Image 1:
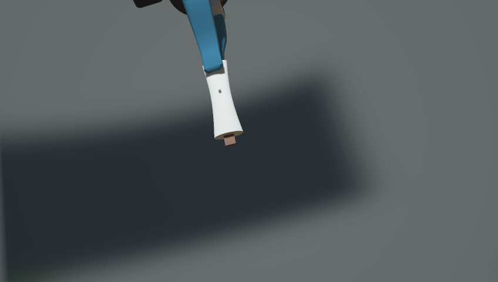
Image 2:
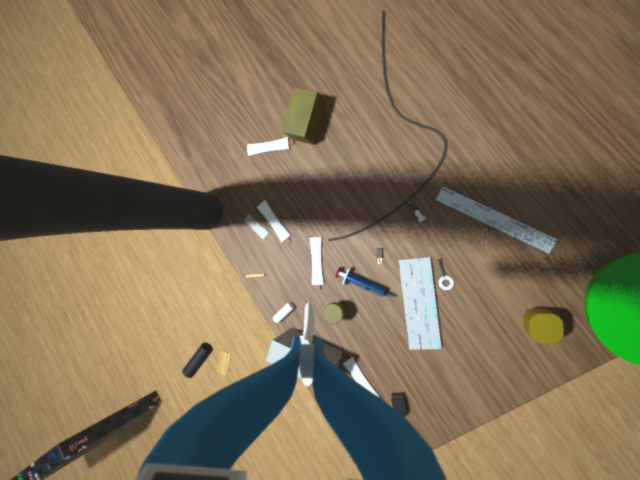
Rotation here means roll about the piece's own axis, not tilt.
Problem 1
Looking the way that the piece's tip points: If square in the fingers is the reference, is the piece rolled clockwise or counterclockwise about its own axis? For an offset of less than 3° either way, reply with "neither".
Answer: Counterclockwise
